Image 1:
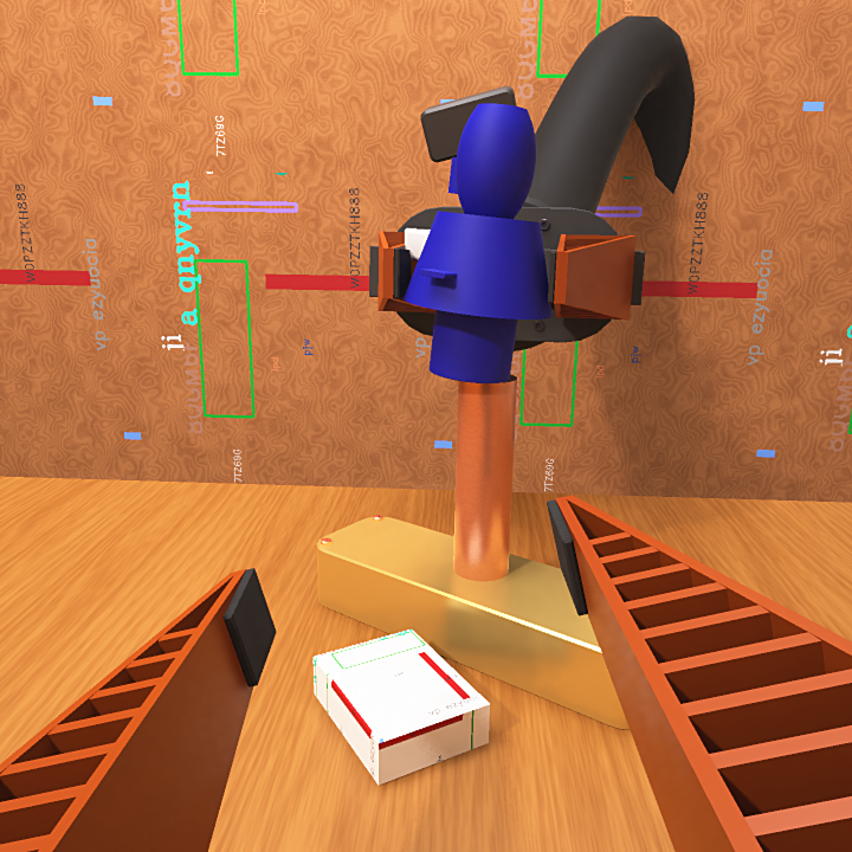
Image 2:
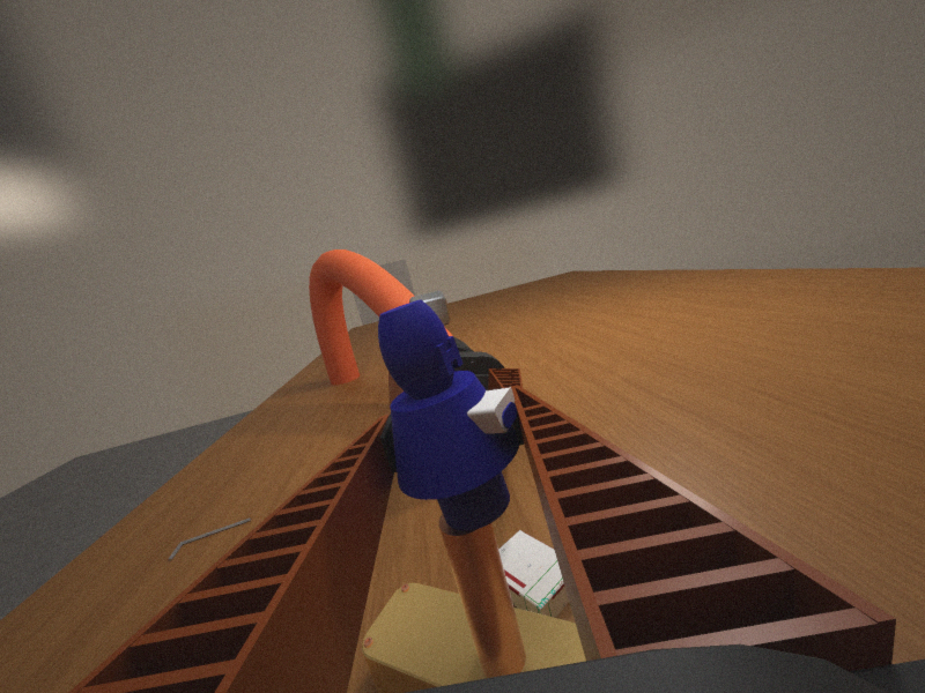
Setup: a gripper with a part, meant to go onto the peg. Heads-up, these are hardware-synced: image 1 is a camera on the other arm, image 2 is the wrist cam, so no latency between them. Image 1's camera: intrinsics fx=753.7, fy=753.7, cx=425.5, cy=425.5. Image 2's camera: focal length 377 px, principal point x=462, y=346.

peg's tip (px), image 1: x=487, y=377
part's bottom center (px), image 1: x=469, y=374
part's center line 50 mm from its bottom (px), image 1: x=488, y=217
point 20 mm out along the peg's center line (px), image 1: x=489, y=316
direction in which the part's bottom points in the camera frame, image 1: [-0.11, 0.96, 0.27]
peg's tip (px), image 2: x=463, y=516
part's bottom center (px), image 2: x=477, y=505
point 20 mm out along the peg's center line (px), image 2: x=450, y=471
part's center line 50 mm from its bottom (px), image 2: x=432, y=390
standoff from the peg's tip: 1 mm
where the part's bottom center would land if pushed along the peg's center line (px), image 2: x=478, y=508
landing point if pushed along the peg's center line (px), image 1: x=469, y=378
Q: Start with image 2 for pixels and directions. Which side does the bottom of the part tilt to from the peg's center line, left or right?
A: right
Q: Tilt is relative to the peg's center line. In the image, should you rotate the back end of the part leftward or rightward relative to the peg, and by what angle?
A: Rightward, 5°
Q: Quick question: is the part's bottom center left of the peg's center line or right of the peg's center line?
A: right
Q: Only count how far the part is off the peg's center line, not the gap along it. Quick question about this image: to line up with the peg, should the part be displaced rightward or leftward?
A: It should be displaced leftward.
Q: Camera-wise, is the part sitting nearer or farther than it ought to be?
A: farther
